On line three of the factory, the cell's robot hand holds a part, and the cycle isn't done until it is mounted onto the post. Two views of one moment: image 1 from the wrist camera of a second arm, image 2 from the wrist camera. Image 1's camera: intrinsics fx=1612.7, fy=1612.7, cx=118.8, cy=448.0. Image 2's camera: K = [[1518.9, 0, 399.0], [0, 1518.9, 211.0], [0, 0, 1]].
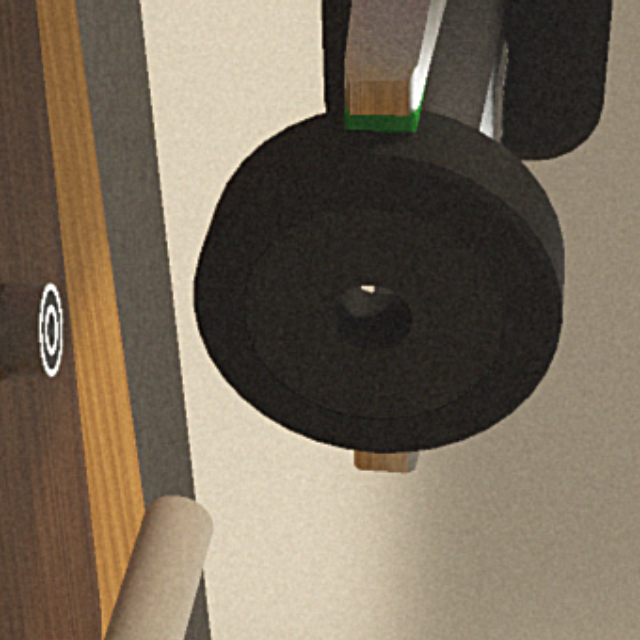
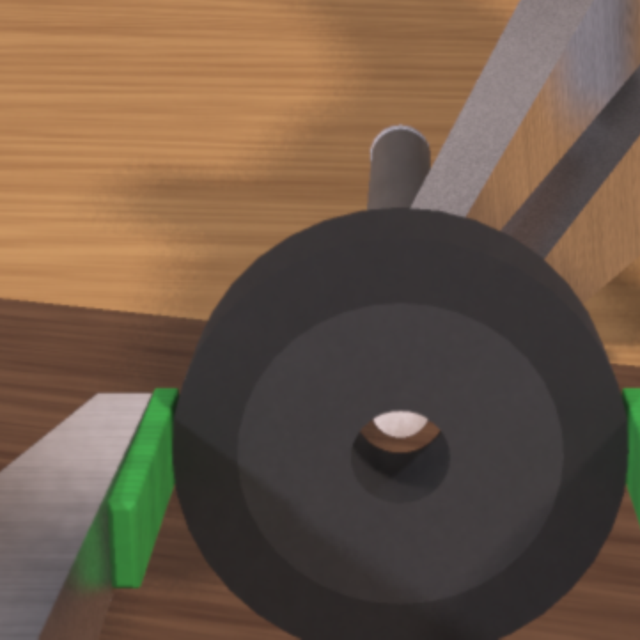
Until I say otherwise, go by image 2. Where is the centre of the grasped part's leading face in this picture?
(400, 409)
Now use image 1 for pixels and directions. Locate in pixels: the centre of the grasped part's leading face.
(371, 318)
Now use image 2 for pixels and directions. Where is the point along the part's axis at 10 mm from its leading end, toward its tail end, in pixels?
(400, 455)
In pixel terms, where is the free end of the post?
(400, 410)
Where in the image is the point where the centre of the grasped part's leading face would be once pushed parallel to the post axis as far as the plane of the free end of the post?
(400, 295)
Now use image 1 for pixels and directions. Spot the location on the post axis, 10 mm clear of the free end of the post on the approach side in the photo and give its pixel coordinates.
(199, 452)
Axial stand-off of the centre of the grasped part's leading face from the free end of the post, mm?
33.6 mm
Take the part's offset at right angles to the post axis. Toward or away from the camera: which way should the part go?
Away from the camera
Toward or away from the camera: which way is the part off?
Toward the camera
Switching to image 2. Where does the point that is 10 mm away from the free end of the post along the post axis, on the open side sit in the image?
(400, 445)
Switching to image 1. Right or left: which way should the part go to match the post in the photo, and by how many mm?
Left, 13.7 mm
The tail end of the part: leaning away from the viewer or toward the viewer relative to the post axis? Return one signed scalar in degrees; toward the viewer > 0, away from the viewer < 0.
0
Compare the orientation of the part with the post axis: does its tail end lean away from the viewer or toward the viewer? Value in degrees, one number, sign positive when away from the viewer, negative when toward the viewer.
0
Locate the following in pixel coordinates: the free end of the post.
(178, 522)
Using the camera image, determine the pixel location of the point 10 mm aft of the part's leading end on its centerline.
(381, 265)
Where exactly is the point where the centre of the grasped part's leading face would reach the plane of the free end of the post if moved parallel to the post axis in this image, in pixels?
(329, 534)
